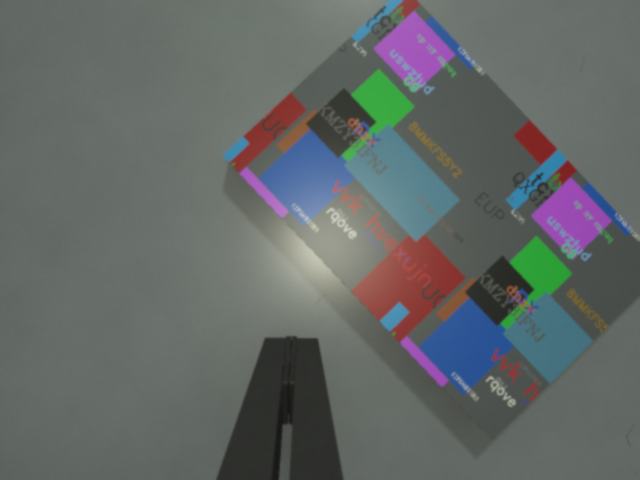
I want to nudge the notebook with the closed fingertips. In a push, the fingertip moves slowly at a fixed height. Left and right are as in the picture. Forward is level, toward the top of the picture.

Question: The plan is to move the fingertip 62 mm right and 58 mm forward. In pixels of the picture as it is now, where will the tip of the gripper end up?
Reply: (463, 192)

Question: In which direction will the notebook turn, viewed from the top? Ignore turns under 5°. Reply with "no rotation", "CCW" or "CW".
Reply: no rotation
